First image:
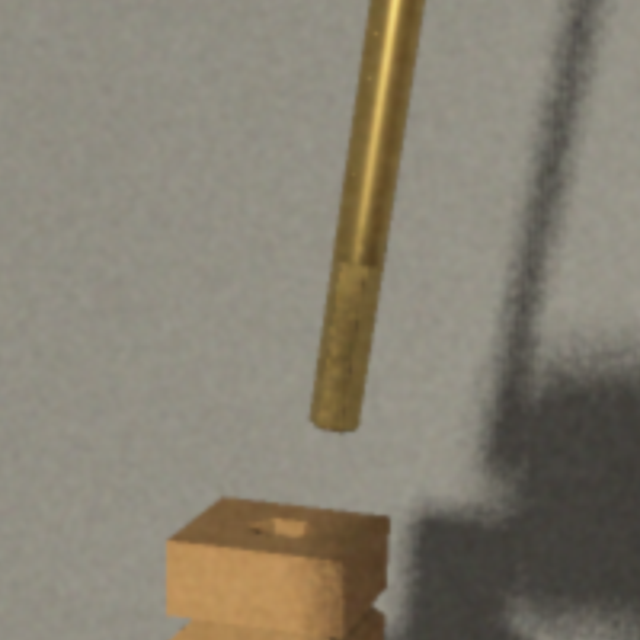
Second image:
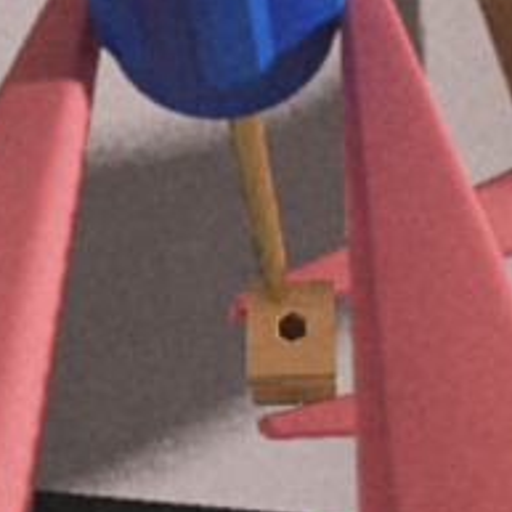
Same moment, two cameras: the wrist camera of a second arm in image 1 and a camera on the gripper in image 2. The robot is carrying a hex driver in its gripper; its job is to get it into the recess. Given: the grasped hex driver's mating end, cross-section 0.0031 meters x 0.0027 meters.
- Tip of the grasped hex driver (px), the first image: [333, 427]
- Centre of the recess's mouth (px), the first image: [281, 528]
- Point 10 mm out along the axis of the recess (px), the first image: [286, 366]
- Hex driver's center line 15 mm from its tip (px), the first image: [371, 174]
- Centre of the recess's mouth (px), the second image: [291, 326]
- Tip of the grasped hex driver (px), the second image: [277, 293]
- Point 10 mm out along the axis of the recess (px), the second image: [288, 308]
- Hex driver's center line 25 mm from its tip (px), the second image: [261, 214]
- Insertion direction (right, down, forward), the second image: [0.02, 0.41, 0.91]
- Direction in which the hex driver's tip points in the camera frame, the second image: [0.05, 0.50, 0.86]
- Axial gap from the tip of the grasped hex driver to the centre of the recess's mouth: 6.3 mm
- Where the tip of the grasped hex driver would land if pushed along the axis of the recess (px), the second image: [278, 305]
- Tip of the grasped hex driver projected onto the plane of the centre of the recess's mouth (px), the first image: [329, 526]
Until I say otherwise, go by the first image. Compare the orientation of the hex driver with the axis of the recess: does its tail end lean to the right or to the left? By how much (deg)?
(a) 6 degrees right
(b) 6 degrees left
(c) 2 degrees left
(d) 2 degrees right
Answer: a
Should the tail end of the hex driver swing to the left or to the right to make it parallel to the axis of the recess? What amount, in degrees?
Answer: Left, 6 degrees
